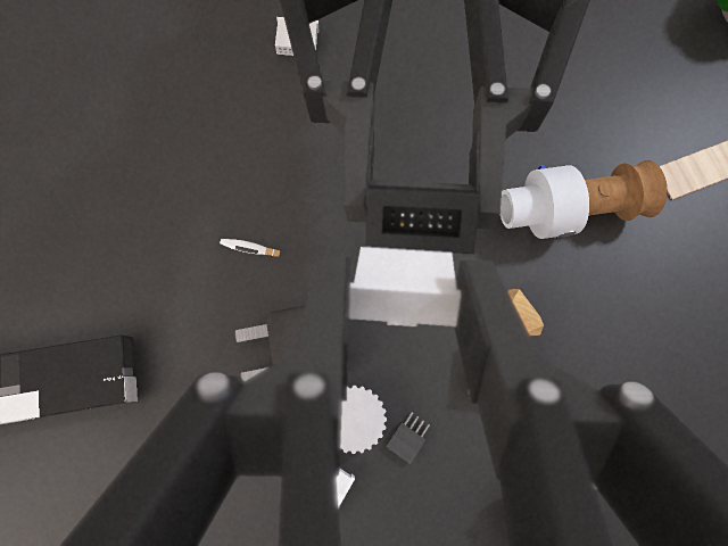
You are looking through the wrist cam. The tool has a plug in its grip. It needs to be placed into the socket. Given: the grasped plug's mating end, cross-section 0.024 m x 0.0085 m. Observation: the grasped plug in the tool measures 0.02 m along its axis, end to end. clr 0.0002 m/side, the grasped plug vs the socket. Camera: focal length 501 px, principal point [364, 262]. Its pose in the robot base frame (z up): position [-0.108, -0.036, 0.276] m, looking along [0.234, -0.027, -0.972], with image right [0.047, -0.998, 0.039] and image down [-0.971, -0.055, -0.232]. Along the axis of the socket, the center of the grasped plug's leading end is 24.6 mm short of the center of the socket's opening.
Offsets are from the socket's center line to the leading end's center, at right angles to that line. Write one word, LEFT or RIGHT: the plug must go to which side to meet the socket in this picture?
RIGHT

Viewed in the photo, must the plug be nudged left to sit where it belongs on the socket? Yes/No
No

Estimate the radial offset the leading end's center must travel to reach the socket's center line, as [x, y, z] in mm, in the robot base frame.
[5.7, -4.8, 3.7]

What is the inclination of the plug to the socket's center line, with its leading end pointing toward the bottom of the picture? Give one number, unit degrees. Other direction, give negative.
-15

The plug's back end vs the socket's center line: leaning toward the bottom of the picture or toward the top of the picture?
down

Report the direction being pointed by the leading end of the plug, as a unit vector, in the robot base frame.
[0.70, -0.08, -0.71]

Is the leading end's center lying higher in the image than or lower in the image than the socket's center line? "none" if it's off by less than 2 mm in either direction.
lower

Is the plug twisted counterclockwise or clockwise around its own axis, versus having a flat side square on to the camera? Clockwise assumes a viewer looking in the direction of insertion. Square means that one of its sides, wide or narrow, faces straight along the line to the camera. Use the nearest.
clockwise

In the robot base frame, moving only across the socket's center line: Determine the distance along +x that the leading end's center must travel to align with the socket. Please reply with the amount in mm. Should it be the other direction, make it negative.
6

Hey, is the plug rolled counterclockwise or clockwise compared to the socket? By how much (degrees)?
0°

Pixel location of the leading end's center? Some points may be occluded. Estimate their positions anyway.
[405, 263]

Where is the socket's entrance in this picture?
[421, 221]

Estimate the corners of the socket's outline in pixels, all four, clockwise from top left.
[383, 205], [462, 209], [459, 237], [381, 233]

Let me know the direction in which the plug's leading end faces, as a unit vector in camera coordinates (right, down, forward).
[0.09, -0.51, 0.86]

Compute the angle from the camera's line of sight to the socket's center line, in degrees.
11

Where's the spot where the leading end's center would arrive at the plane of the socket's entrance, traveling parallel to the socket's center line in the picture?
[404, 241]

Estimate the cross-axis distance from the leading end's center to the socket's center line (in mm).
8
